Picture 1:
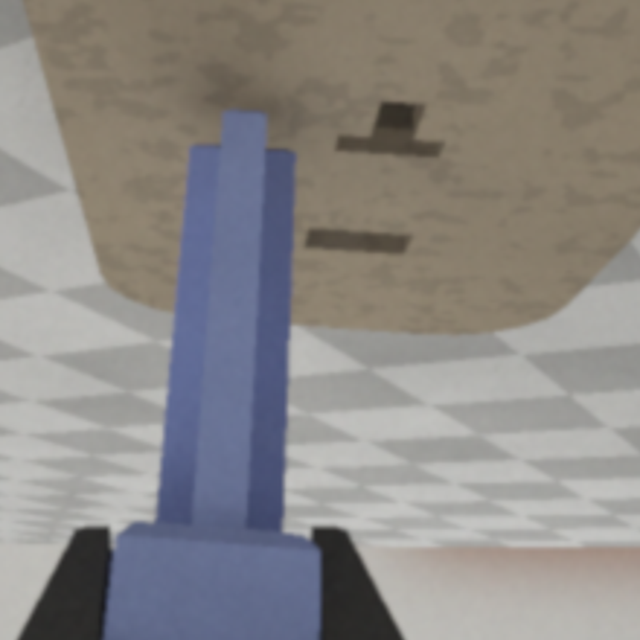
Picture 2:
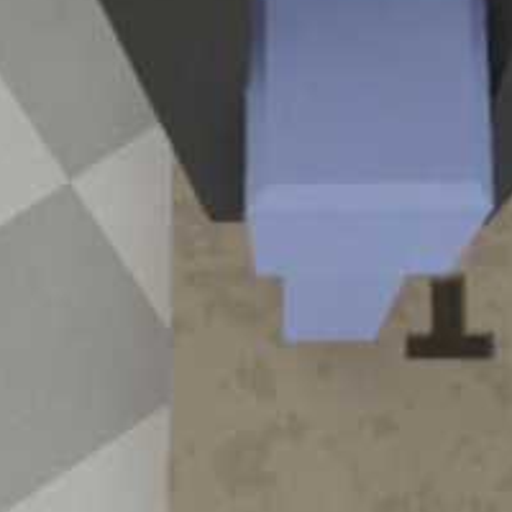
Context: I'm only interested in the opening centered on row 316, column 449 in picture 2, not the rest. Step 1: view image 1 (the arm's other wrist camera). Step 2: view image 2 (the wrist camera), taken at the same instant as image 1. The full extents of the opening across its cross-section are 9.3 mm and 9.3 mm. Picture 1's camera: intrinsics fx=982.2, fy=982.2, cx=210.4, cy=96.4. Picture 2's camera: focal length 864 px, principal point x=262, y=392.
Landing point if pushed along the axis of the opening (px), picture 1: x=245, y=111
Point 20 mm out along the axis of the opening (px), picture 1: x=400, y=364
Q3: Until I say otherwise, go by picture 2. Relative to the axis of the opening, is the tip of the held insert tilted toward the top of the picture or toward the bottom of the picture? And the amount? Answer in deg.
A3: 0.0 deg
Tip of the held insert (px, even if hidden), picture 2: x=327, y=299
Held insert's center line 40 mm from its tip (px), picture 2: x=360, y=129
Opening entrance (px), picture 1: x=394, y=129
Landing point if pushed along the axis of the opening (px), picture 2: x=326, y=303
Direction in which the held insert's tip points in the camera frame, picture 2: [0.03, 0.14, 0.99]
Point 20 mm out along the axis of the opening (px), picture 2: x=494, y=261
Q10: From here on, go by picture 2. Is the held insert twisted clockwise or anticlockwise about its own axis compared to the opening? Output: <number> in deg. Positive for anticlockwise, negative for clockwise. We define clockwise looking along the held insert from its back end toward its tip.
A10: 0.0
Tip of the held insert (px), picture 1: x=244, y=133
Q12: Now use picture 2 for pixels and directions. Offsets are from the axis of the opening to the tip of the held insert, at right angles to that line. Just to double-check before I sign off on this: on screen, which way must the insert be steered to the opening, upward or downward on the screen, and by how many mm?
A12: Downward, 1 mm
